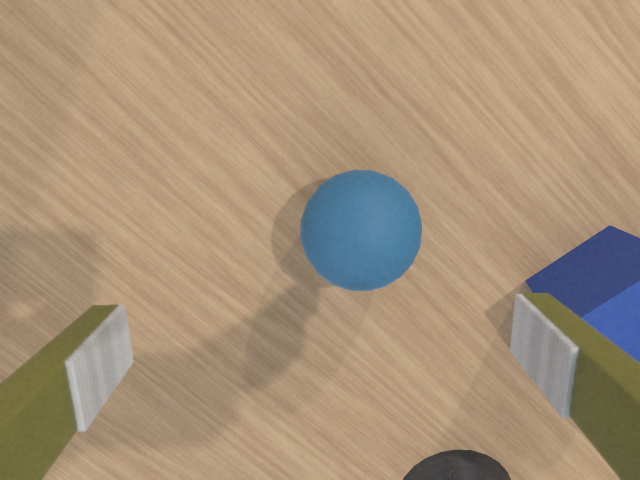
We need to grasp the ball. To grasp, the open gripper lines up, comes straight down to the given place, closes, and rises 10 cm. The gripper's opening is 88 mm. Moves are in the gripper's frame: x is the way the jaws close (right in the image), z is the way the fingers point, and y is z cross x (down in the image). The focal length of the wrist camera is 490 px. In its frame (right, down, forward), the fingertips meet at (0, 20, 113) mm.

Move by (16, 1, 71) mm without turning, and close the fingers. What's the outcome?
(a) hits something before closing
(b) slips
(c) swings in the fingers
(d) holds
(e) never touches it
b
